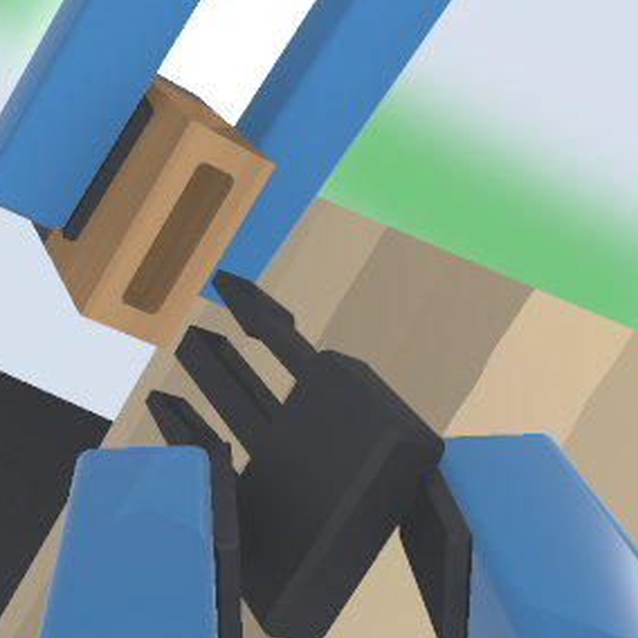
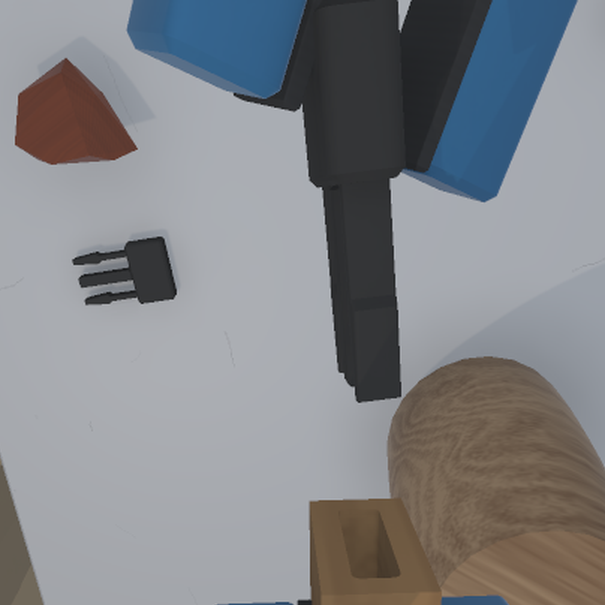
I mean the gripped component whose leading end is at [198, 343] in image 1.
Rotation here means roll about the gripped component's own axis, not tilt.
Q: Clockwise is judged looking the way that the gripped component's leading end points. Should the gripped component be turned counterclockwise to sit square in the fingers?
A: yes
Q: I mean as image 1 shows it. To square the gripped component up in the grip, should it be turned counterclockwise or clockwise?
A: counterclockwise
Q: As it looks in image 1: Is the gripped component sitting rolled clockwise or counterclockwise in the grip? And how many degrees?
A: clockwise, 32°
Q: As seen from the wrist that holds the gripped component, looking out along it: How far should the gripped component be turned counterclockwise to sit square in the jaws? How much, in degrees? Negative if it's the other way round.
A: 32
